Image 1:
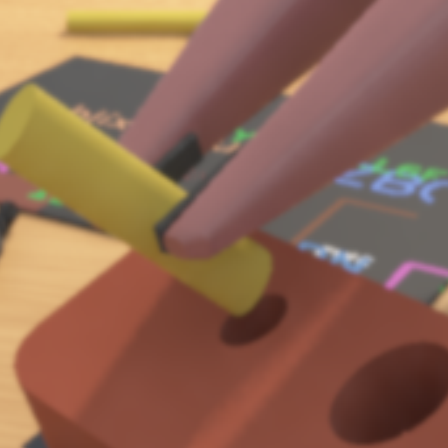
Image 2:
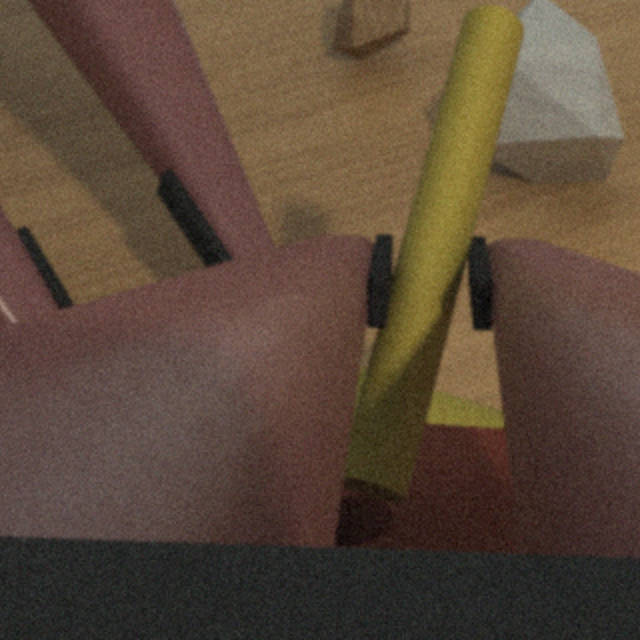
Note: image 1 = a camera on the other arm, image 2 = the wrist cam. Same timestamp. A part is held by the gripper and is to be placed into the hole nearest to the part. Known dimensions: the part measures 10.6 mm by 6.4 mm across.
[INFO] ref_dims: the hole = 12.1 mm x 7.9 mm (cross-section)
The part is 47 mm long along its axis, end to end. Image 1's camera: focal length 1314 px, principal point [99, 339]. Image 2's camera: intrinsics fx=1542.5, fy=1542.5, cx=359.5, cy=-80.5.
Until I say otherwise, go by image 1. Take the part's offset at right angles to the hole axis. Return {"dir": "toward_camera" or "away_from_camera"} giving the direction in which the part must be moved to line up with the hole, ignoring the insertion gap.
{"dir": "toward_camera"}
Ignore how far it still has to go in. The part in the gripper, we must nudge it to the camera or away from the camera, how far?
To the camera, 3.6 mm.
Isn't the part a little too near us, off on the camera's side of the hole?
No
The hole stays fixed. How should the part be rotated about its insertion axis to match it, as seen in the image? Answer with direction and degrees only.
clockwise 7 degrees
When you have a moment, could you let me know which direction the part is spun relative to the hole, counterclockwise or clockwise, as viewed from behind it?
Counterclockwise
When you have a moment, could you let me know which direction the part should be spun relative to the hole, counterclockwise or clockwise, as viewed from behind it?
Clockwise
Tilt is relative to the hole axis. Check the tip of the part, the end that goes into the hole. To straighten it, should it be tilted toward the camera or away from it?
Toward the camera
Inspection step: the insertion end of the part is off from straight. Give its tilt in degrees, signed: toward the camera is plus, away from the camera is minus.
-8°
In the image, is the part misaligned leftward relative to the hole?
No
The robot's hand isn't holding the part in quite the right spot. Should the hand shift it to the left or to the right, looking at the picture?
It should shift it to the left.
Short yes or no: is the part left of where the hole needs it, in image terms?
No
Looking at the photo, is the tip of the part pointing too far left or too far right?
It's pointing too far right.
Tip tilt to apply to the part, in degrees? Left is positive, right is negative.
+30°
